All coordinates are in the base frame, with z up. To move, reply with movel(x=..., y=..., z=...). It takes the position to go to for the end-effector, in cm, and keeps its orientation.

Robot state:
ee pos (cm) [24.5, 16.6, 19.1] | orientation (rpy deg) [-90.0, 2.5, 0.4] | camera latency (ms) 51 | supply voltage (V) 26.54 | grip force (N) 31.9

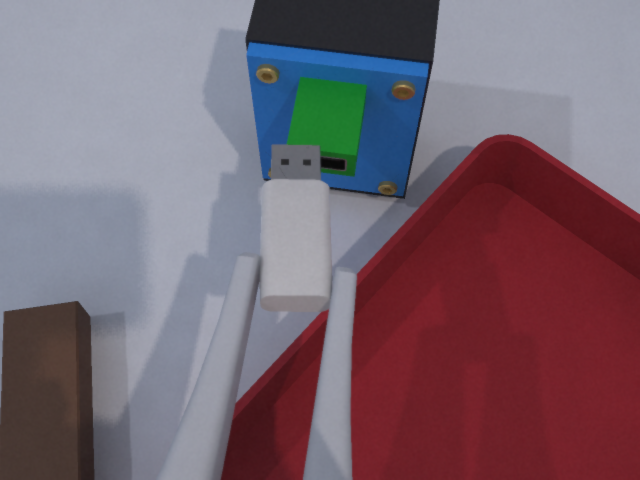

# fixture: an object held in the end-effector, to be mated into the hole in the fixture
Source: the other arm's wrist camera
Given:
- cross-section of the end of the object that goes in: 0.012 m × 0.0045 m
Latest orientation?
[-90.0, 2.5, 0.4]
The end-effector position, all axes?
[24.5, 16.6, 19.1]
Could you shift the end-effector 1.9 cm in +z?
movel(x=24.5, y=16.6, z=21.0)
